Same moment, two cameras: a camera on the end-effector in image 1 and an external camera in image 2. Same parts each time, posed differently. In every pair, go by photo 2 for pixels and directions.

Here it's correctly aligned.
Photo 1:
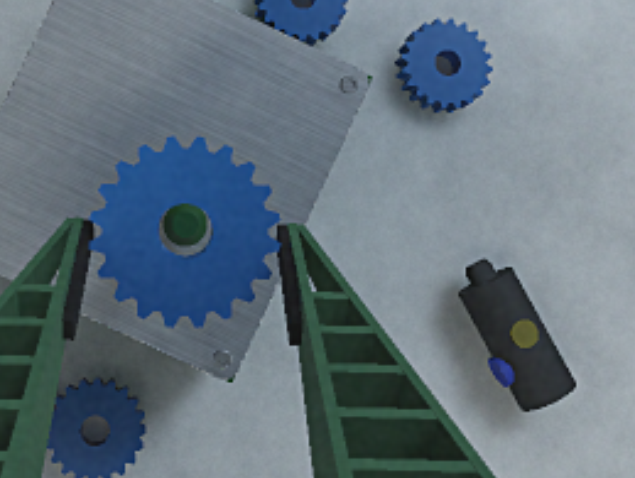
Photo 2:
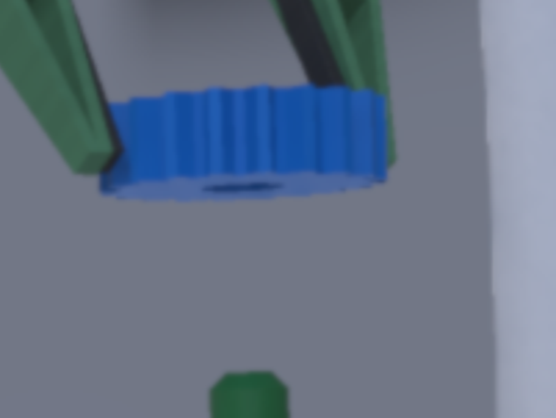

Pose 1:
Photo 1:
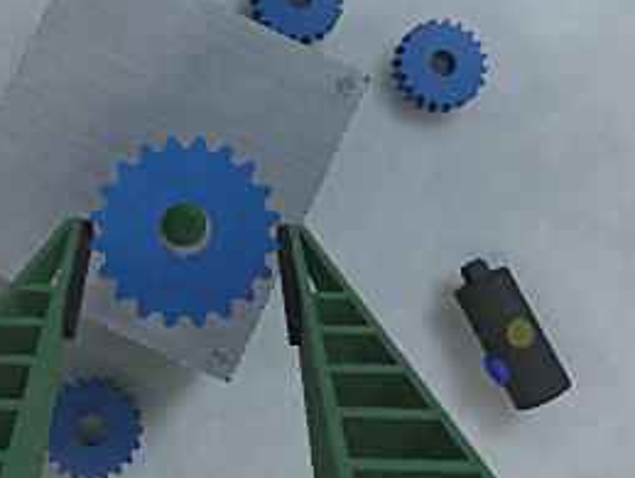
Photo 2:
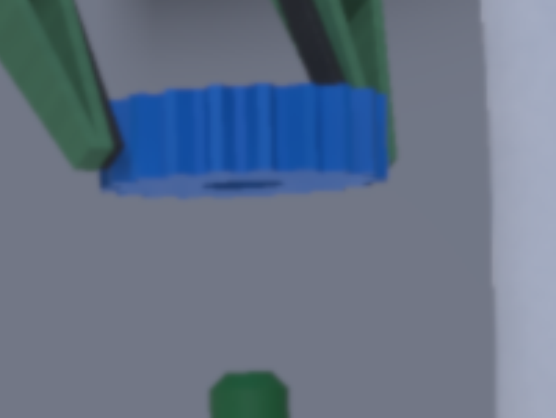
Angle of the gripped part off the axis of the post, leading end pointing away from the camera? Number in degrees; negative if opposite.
0

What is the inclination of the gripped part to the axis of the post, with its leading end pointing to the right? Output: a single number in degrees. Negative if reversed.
0

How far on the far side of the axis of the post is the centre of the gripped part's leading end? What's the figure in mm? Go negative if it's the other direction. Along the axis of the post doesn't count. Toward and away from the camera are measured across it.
-0.1

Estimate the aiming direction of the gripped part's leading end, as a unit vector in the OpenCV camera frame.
[0.03, 1.00, 0.07]

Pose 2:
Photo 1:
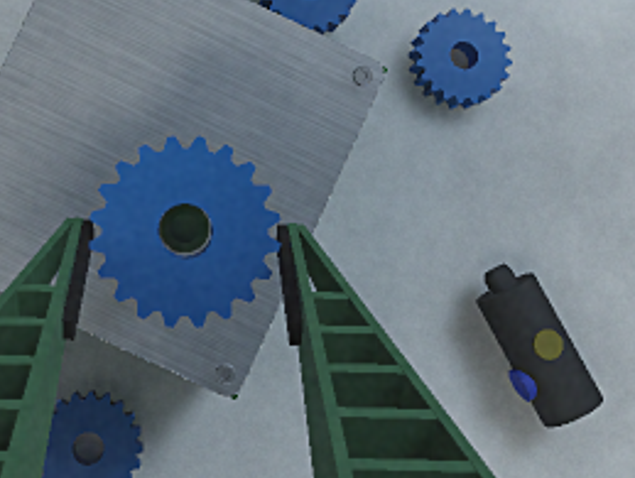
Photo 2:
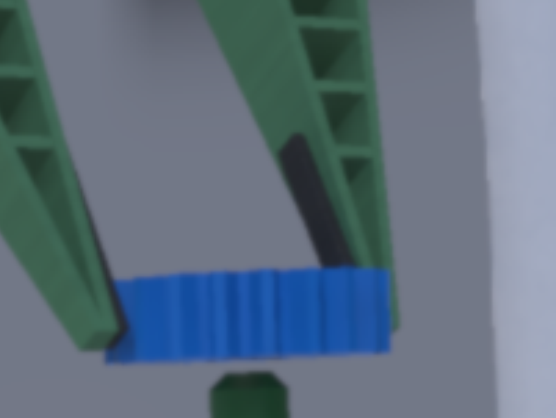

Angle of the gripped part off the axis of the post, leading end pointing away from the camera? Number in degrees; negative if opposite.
0

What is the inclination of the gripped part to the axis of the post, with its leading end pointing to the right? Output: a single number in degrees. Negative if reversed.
0

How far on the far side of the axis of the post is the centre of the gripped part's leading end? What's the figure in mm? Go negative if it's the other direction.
0.0

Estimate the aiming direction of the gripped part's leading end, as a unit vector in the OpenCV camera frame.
[0.04, 1.00, 0.07]

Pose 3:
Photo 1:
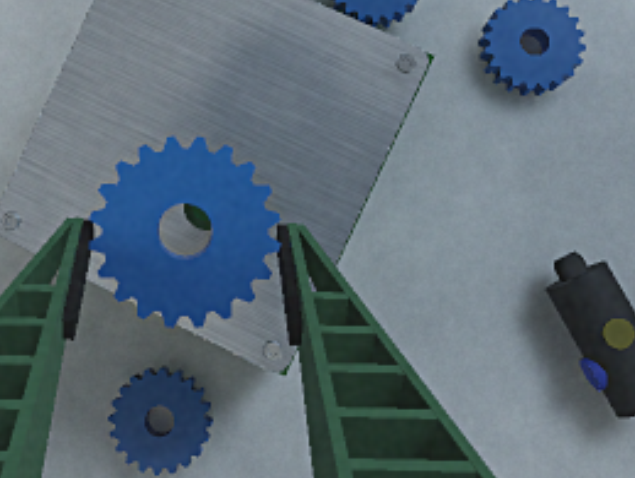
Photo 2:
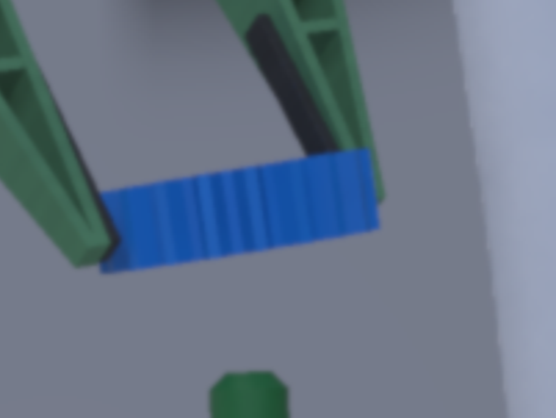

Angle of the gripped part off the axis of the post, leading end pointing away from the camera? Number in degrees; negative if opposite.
5

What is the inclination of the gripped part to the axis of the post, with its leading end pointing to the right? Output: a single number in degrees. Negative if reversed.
7

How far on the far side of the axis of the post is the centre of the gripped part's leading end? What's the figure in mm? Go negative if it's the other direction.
4.2

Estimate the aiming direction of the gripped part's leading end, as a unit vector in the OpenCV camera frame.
[0.16, 0.98, 0.14]
